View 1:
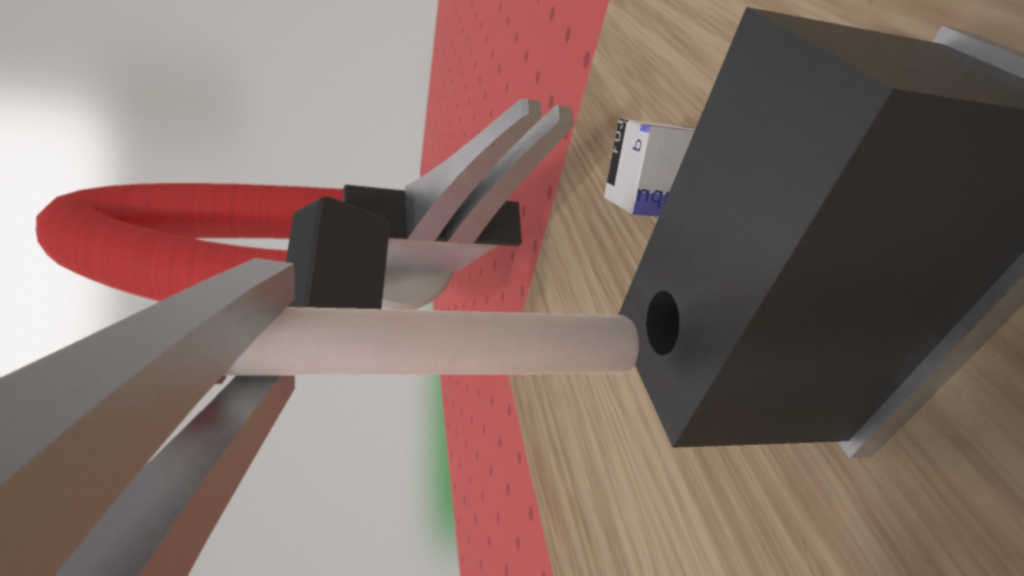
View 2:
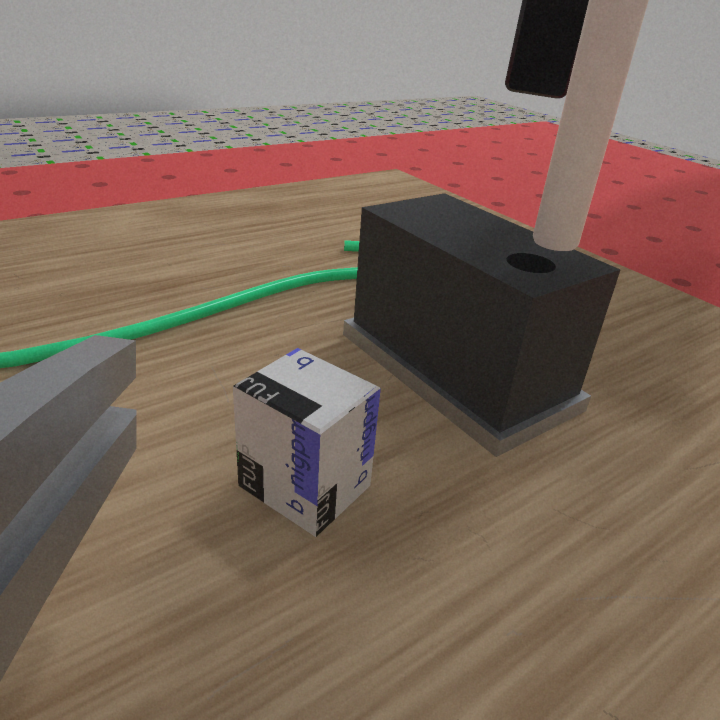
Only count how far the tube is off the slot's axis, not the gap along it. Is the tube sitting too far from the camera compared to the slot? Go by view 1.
Yes
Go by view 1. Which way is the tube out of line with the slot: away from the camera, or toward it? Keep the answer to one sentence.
It is out of line away from the camera.
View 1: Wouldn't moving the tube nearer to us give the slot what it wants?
Yes
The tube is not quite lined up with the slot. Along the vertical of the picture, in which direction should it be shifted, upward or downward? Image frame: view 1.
Upward
